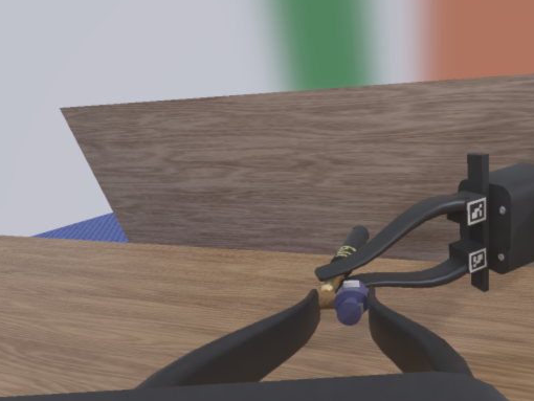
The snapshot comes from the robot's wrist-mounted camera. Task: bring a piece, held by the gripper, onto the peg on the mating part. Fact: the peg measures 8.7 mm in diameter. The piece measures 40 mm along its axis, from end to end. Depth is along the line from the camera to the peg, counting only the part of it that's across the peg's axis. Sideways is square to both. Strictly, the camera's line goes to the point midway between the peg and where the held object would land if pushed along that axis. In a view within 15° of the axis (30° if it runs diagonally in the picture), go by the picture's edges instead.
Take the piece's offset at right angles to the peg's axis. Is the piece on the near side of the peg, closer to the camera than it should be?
Yes
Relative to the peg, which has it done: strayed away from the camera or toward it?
toward
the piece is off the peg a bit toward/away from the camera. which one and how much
toward, 9.5 mm
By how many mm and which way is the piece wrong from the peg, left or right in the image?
13.8 mm right
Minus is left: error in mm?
13.8 mm
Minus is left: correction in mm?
-13.8 mm
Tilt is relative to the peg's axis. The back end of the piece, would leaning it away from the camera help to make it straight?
Yes
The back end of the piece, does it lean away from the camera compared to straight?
No
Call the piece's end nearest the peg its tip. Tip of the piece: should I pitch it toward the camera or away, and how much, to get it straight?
Toward, 15°
